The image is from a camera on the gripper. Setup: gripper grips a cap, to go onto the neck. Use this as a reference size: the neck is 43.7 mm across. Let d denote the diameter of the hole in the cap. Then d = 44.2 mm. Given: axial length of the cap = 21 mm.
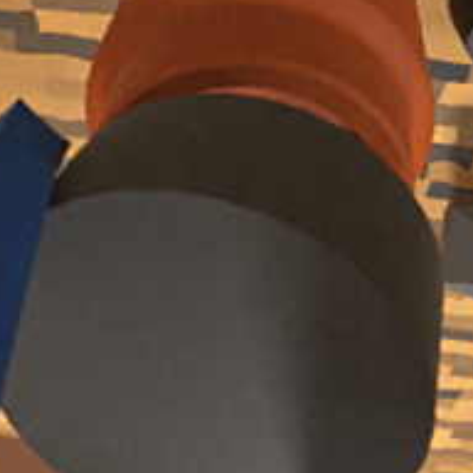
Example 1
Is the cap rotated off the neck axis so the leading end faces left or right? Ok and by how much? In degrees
9° right

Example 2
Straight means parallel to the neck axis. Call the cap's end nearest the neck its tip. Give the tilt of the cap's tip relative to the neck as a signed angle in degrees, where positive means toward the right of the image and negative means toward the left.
+9°

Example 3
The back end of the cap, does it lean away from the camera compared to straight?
No

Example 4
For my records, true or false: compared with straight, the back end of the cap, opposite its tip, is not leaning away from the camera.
True

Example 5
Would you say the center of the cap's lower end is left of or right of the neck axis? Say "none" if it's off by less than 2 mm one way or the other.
none

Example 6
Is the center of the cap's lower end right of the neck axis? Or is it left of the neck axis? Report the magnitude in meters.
0.0000 m

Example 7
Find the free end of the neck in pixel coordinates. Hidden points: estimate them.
(248, 202)

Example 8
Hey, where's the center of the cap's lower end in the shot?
(238, 280)

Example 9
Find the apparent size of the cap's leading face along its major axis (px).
404

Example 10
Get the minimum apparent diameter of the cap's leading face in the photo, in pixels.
318

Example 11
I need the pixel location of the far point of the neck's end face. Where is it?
(235, 308)

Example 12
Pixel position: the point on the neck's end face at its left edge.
(91, 184)

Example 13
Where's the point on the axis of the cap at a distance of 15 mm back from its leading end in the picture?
(205, 364)

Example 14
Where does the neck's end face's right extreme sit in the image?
(405, 222)

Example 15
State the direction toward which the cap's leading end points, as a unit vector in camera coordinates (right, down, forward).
[0.20, -0.60, 0.78]

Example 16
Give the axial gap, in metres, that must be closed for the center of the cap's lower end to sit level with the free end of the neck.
0.0140 m

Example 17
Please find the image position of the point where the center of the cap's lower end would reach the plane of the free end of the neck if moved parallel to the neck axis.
(248, 203)
